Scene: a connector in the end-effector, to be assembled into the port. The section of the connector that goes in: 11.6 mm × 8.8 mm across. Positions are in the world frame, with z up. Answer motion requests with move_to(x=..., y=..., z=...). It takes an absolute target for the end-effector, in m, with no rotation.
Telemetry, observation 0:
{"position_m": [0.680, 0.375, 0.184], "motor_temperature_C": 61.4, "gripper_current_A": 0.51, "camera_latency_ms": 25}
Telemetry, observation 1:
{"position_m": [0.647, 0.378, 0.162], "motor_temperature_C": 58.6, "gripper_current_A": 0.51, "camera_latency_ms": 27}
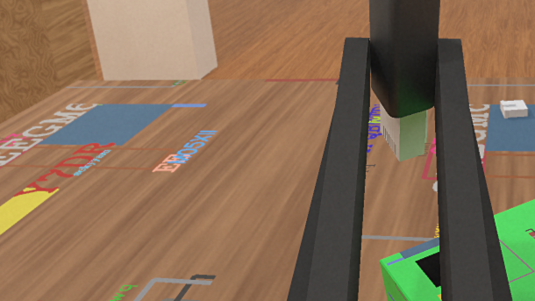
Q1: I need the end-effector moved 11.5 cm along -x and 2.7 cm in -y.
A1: move_to(x=0.532, y=0.351, z=0.162)
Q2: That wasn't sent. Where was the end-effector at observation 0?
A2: [0.680, 0.375, 0.184]
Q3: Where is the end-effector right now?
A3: [0.647, 0.378, 0.162]
